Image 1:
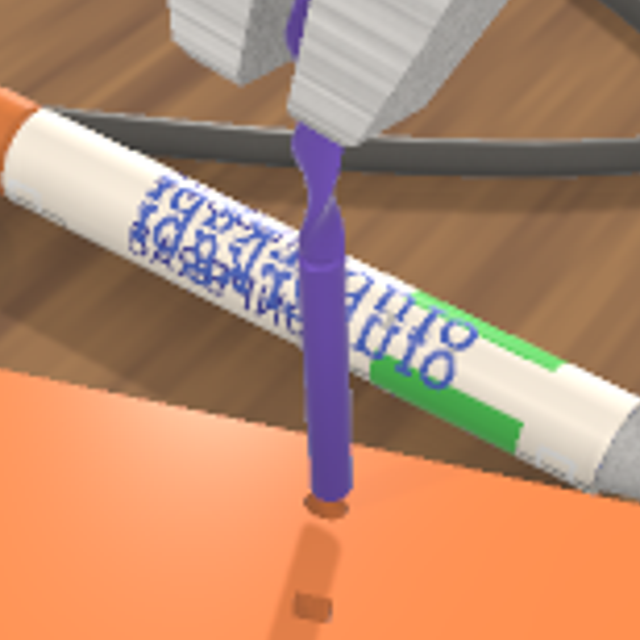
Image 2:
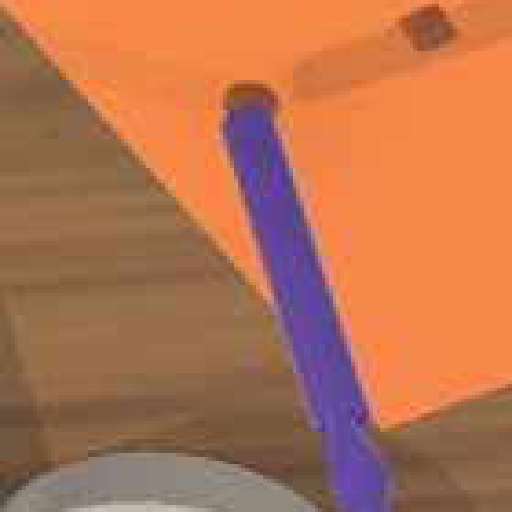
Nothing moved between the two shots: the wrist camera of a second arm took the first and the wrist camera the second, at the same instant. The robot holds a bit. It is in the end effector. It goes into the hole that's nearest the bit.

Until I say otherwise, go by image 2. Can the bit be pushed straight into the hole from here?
Not yet. Tilt the bit's tail end 20 degrees left, pivoting on its leading end. Then guide it straight in.
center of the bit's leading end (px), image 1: [331, 487]
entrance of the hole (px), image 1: [326, 505]
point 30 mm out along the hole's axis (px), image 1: [429, 146]
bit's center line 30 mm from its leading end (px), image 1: [318, 181]
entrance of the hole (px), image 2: [251, 103]
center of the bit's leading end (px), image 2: [246, 121]
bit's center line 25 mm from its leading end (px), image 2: [347, 440]
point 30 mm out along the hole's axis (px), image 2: [181, 479]
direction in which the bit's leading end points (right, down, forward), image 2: [-0.30, -0.75, 0.59]
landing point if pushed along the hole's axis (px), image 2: [249, 103]
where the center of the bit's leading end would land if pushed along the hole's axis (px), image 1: [326, 504]
